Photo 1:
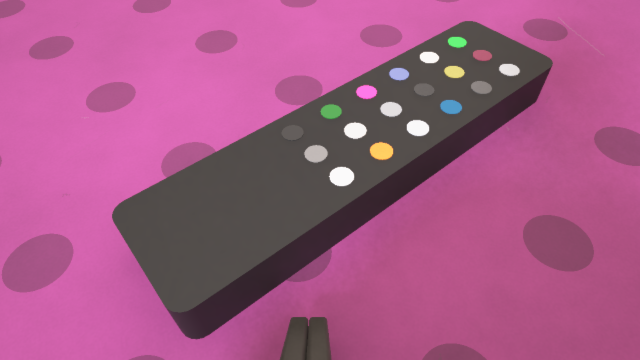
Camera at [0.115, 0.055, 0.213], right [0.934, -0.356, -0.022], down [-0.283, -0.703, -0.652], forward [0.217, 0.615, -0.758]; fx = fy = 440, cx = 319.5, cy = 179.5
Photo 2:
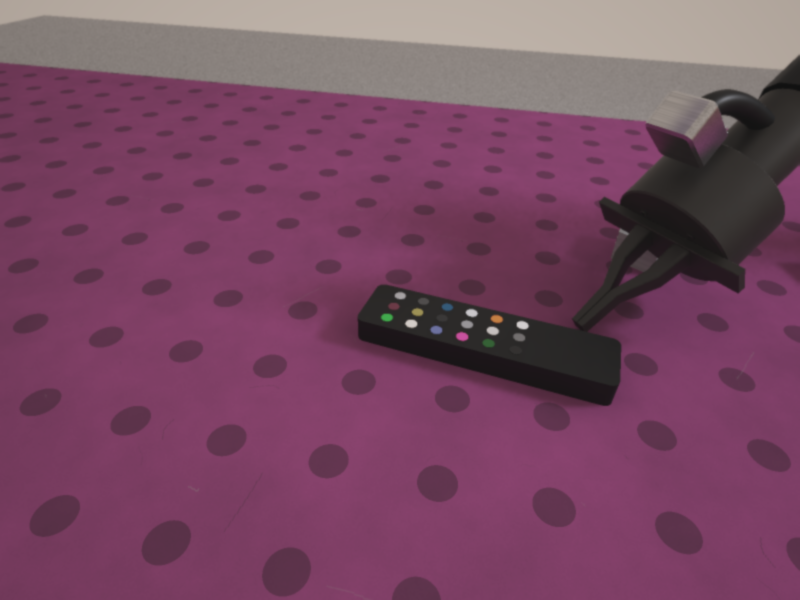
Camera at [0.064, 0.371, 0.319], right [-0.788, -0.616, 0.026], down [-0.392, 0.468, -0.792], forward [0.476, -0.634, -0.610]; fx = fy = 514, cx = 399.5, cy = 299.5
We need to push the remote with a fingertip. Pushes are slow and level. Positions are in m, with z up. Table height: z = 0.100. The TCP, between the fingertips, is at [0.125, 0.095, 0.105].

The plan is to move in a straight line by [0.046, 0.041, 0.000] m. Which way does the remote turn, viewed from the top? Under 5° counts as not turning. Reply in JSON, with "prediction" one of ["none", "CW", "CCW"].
{"prediction": "none"}
